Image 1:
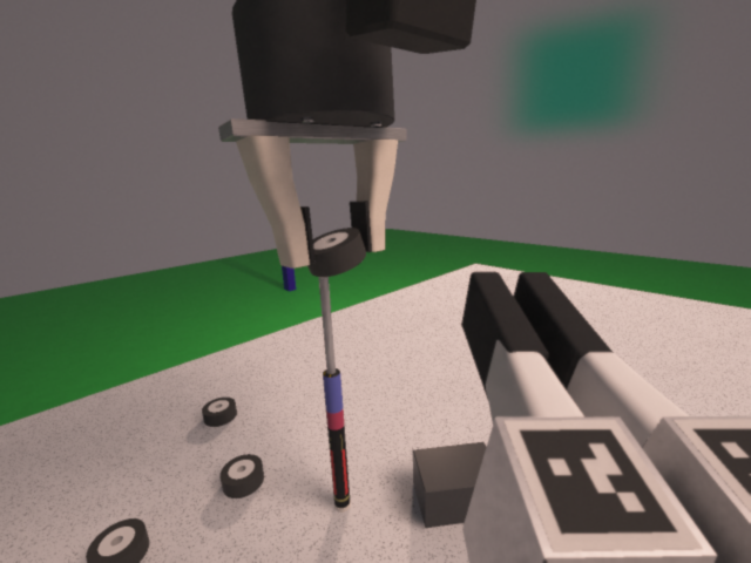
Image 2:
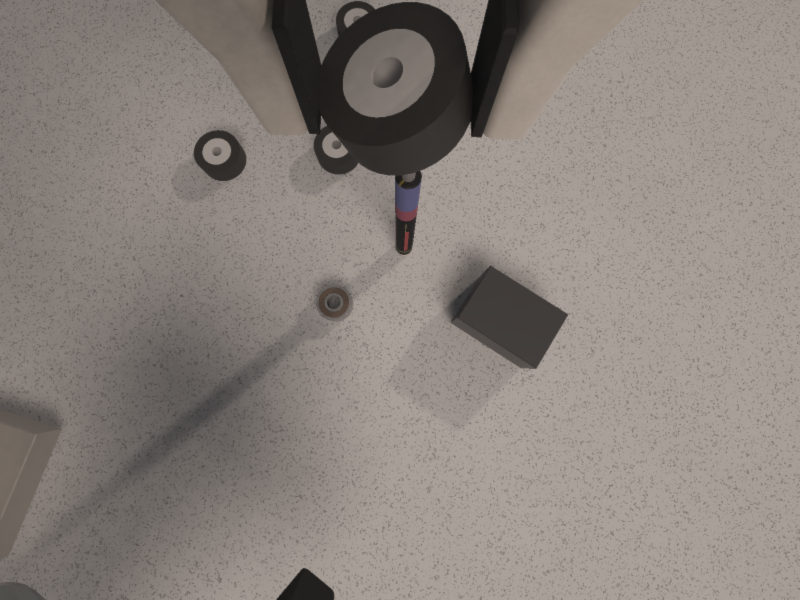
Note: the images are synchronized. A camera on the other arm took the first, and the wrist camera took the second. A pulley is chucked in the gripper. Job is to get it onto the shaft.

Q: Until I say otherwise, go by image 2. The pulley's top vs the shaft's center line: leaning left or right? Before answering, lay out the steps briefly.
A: Leading end at [405, 113]
10 mm back along its center line: [391, 81]
If it were straight, that would be at [407, 80]
The difference has a component of 16.1 px left
At about 5.24 px/mm, that's 16.1 / 5.24 = 3.1 mm
Its top leans asin(3.1 / 10) = 18° that way, so its leading end points right
So: Left
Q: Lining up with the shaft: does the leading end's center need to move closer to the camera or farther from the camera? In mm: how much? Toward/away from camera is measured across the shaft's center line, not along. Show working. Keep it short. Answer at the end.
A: Image 2: leading end at [405, 113], shaft at [415, 67]
Image 1: leading end at [338, 263], shaft at [323, 276]
Let g be the gap along the axis, d the offset away from image 2's camera, and s the offset to the right in image 2
s ≈ -1.6 mm
In image 2 it looks -8.6 mm out along the axis: 0.63 g + 0.78 d + 0.01 s = -8.6
In image 1 it looks 6.3 mm out along the axis: 0.97 g + 0.23 d + 0.12 s = 6.3
Solving: g = 11.5 mm, d = -20.3 mm
So: 20.3 mm farther
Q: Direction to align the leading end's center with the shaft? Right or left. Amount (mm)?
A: 1.6 mm right
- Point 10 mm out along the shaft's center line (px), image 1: [321, 259]
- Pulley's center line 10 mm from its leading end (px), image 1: [331, 245]
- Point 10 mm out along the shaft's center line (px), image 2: [417, 35]
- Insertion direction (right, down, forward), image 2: [-0.01, 0.15, 0.99]
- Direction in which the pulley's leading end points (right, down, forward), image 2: [0.30, 0.17, 0.94]
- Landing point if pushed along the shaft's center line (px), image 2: [404, 142]
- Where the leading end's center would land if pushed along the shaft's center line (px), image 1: [340, 285]
